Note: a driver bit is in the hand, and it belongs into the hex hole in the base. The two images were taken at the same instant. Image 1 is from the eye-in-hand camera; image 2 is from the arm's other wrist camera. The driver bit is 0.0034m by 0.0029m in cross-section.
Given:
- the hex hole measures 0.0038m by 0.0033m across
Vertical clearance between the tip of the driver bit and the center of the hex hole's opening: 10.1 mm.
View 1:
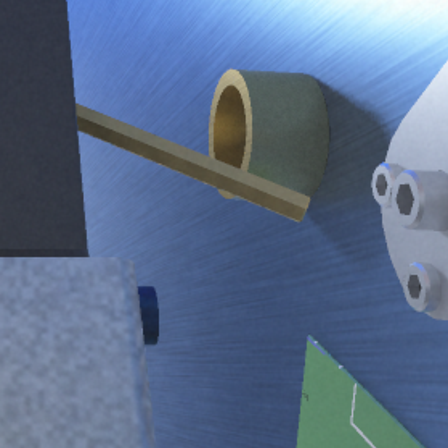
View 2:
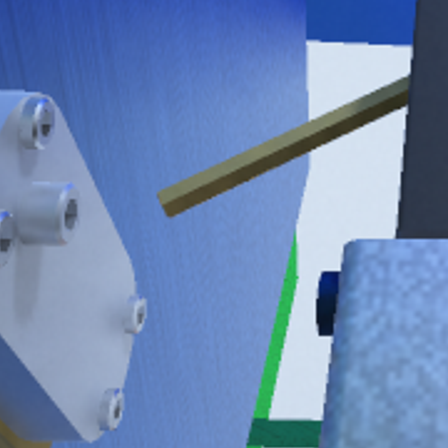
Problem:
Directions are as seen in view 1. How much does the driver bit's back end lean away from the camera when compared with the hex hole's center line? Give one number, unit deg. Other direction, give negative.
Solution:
22
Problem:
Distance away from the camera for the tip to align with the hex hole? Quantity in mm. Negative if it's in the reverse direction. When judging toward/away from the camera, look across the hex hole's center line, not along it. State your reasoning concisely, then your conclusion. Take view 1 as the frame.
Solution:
View 1: tip at (306, 210), hex hole at (404, 199)
View 2: tip at (162, 205), hex hole at (71, 214)
Let g be the gap along the axis, d the offset away from view 1's camera, and s the offset downward in view 1
s ≈ 1.7 mm
In view 1 it looks 10.0 mm out along the axis: 0.87 g + 0.48 d = 10.0
In view 2 it looks -1.3 mm across the axis (down is positive): -0.86 d + 0.52 s = -1.3
Solving: g = 10.1 mm, d = 2.5 mm
Final answer: -2.5
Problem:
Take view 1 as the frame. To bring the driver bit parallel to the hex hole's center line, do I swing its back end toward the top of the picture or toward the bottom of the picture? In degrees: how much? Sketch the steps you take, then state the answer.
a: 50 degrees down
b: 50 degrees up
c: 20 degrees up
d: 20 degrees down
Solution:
Tip at (306, 210)
20 mm back along its center line: (139, 142)
If it were straight, that would be at (130, 202)
The difference has a component of 61.7 px toward the top of the picture
At about 8.79 px/mm, that's 61.7 / 8.79 = 7.0 mm
Its back end leans asin(7.0 / 20) = 20° that way, so its tip points toward the bottom of the picture
Final answer: d
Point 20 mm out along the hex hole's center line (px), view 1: (227, 190)
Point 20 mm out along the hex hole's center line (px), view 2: (263, 222)
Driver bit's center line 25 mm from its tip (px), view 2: (382, 102)
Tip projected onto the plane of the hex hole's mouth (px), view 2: (62, 201)
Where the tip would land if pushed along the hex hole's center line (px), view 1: (392, 214)
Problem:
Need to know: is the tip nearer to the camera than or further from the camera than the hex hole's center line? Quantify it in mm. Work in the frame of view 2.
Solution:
Nearer, 2.8 mm
